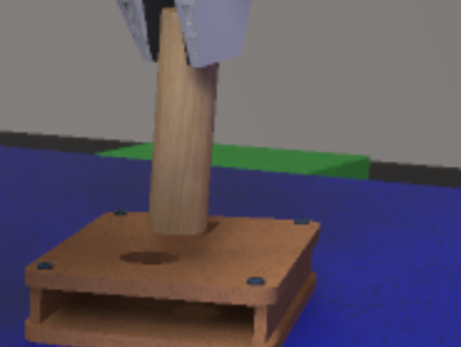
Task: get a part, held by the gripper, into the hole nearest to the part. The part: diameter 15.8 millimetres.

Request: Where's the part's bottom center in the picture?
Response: (176, 228)

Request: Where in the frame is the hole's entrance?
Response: (149, 257)

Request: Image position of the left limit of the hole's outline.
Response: (119, 257)

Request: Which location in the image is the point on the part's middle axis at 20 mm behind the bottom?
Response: (181, 158)

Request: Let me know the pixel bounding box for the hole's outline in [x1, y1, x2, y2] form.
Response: [119, 251, 180, 264]

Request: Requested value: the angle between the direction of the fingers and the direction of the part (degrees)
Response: 12

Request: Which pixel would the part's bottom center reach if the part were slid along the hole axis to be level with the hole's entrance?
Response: (175, 254)

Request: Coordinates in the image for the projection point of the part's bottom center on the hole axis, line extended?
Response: (150, 231)

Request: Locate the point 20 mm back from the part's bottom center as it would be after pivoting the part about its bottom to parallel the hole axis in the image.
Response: (179, 158)

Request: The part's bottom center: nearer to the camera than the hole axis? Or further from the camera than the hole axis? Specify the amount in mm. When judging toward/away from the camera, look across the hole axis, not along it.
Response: Hard to tell from this view: somewhere between 4 mm nearer and 10 mm further. A closer look or another angle would help.

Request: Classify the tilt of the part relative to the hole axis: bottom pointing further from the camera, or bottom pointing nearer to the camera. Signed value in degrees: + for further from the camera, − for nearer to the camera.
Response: +3

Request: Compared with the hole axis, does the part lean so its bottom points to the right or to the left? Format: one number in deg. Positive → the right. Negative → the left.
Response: -1
